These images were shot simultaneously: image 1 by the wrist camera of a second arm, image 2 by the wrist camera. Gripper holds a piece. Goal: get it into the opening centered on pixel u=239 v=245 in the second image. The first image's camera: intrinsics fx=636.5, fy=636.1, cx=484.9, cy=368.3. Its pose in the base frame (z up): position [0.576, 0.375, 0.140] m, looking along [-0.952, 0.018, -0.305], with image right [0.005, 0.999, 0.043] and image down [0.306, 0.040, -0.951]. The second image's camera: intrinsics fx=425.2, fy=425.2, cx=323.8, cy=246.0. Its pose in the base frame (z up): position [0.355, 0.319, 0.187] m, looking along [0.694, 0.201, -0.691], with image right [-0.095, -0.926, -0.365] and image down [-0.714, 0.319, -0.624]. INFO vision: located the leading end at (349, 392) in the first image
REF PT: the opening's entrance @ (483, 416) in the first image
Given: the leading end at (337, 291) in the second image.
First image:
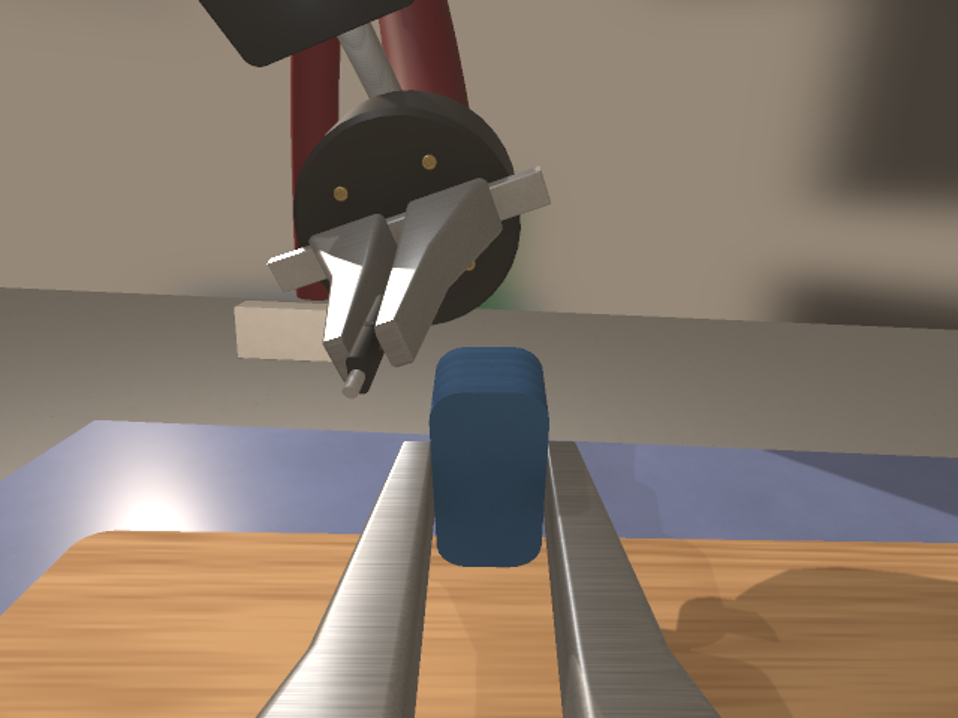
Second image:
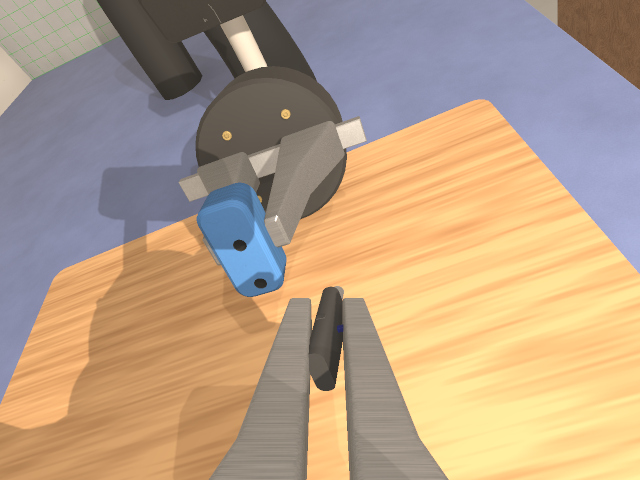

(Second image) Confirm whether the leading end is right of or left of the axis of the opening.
Right
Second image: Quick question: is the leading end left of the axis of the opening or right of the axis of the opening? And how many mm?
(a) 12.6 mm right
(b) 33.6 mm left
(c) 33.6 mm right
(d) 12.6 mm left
c
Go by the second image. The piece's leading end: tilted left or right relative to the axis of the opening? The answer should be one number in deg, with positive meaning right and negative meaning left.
9
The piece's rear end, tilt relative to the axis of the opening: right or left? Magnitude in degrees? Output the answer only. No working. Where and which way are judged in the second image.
9° left
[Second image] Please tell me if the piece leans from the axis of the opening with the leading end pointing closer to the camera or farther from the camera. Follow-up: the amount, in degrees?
2° farther
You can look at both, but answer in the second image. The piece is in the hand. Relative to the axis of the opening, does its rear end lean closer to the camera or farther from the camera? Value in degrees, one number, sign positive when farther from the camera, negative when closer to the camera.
-2
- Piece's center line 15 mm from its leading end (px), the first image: (366, 354)
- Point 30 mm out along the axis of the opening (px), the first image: (484, 339)
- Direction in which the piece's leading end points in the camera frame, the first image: [-0.12, 0.62, -0.77]
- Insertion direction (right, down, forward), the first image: [-0.01, 0.54, -0.84]
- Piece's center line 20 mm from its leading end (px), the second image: (328, 333)
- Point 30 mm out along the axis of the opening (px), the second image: (222, 299)
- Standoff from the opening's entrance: 25.2 mm
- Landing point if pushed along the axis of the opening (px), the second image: (335, 246)
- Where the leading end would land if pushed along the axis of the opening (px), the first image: (326, 463)
